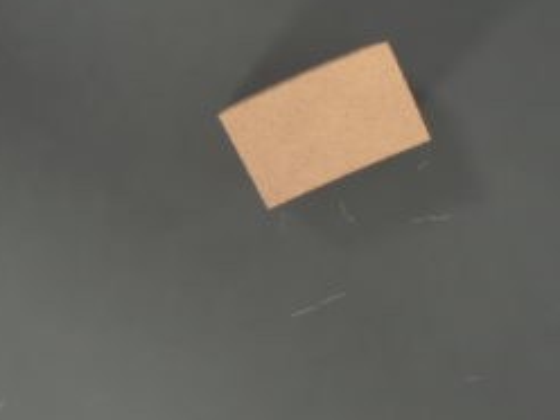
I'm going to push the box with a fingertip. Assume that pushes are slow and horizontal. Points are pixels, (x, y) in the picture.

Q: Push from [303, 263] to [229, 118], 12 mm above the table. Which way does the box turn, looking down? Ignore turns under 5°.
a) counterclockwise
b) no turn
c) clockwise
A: c
